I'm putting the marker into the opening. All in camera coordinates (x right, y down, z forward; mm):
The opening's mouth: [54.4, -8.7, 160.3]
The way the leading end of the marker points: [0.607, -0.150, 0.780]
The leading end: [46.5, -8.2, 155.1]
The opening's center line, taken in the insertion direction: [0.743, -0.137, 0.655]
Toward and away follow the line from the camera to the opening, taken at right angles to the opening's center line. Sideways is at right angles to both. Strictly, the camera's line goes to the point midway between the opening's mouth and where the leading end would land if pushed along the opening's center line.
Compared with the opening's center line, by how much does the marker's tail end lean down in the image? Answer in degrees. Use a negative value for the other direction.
2
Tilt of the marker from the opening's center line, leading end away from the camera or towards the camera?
away
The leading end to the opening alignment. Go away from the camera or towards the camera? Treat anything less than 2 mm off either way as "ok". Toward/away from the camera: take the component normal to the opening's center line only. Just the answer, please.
ok
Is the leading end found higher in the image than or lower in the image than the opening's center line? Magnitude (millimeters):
higher, 1.0 mm
